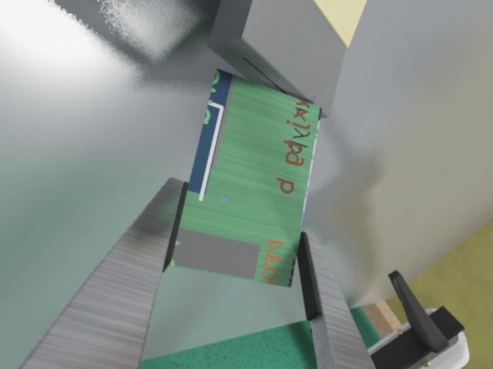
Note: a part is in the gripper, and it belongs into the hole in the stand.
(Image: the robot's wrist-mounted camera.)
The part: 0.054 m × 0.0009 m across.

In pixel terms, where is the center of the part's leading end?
(271, 89)
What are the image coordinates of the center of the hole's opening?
(280, 89)
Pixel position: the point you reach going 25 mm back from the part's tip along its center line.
(261, 139)
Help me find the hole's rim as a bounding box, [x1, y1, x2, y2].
[244, 58, 308, 112]
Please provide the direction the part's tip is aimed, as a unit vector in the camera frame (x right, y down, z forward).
[0.20, -0.96, 0.19]
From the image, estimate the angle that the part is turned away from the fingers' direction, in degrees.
43
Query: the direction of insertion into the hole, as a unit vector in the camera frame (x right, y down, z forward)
[0.26, -0.96, 0.13]
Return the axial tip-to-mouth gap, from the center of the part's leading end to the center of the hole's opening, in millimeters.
2.8
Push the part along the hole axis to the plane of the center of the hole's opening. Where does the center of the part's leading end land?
(273, 83)
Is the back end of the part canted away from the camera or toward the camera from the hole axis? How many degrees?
3° toward
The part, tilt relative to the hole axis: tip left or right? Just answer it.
left
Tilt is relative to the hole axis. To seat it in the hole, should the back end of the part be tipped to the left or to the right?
left
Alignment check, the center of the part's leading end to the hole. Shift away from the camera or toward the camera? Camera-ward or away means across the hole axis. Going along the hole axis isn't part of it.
away
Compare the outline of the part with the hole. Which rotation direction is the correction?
Clockwise
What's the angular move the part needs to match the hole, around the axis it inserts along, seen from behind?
29 degrees clockwise
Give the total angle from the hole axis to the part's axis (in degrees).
5
